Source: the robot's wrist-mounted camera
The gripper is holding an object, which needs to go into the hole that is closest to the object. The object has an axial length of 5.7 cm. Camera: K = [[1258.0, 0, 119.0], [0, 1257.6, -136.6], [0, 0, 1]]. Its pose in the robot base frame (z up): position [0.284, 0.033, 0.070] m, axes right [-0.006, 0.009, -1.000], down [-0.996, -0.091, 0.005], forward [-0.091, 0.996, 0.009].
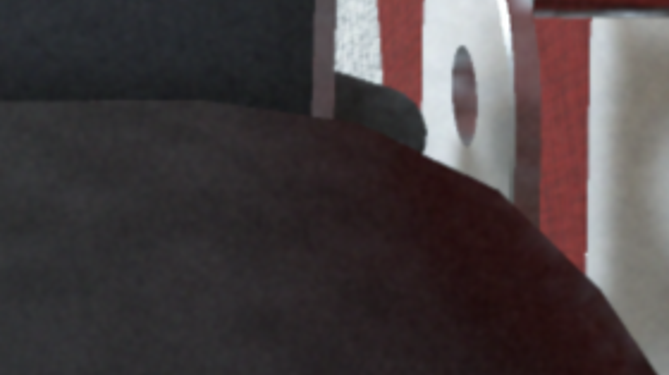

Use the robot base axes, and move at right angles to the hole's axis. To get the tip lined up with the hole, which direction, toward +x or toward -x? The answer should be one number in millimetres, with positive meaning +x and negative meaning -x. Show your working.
Move toward the bottom of the picture ≈ -5.7 mm, along [-0.96, -0.29, 0.00]
Move away from the viewer ≈ -2.4 mm, along [-0.29, 0.96, 0.00]
x: -5.7 × -0.96 + -2.4 × -0.29 = 6.2 mm
Final answer: 6.2
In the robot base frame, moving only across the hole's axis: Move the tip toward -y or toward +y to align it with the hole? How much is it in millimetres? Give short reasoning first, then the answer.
Move toward the bottom of the picture ≈ -5.7 mm, along [-0.96, -0.29, 0.00]
Move away from the viewer ≈ -2.4 mm, along [-0.29, 0.96, 0.00]
y: -5.7 × -0.29 + -2.4 × 0.96 = -0.7 mm
Final answer: 0.7 mm -y
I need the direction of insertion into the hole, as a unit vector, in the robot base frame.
[0.00, 0.00, -1.00]
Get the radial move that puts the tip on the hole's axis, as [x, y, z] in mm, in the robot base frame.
[6.2, -0.7, 0.0]
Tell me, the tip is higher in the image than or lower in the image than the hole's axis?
lower
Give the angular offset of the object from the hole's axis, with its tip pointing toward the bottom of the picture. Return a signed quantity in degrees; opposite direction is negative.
17
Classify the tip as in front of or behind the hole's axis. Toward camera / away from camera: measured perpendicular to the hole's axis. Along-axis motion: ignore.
behind
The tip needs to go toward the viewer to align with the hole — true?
yes
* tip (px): (423, 146)
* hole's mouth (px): (463, 95)
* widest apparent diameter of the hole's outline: 101 px
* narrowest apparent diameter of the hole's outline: 26 px
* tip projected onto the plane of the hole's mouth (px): (461, 146)
